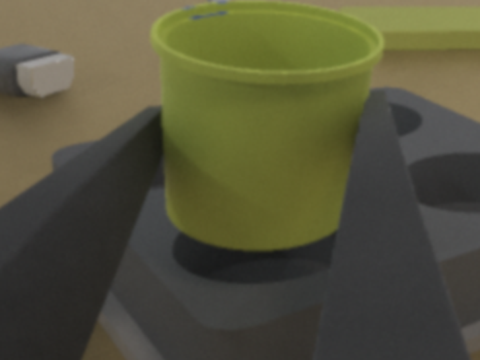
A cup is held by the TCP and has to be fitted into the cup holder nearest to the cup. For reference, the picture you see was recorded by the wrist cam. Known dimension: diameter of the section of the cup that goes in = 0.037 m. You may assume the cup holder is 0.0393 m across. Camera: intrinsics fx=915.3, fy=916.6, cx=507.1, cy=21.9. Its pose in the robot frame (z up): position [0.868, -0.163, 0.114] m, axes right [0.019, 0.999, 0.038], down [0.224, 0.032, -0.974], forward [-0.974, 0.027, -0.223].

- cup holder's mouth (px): (267, 238)
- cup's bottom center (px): (261, 202)
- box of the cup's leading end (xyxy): [166, 162, 350, 249]
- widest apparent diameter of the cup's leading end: 184 px
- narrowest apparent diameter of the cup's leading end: 87 px
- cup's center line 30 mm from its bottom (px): (269, 66)
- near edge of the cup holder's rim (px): (268, 283)
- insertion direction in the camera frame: [-0.04, 0.97, 0.22]
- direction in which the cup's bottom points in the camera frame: [-0.13, 0.95, 0.28]
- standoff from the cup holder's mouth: 11.8 mm
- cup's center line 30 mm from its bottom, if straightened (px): (257, 62)
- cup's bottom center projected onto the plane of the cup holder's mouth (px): (262, 254)

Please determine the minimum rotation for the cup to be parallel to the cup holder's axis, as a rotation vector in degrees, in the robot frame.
[5, -4, 0]

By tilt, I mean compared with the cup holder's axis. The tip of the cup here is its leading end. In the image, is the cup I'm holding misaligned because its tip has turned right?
No

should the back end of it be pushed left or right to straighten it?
left

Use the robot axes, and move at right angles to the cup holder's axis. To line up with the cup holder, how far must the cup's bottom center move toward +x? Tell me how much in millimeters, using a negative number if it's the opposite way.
-7.3

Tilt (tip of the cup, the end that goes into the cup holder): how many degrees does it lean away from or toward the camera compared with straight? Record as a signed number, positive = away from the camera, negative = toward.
5°

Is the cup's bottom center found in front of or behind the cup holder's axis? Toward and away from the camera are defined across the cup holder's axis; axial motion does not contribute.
in front

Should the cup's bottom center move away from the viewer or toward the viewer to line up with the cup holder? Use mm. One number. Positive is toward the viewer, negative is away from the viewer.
-7.2

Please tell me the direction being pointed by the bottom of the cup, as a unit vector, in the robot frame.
[-0.07, -0.09, -0.99]

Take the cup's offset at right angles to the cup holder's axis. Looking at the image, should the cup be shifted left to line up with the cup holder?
No

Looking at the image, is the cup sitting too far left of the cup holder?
Yes
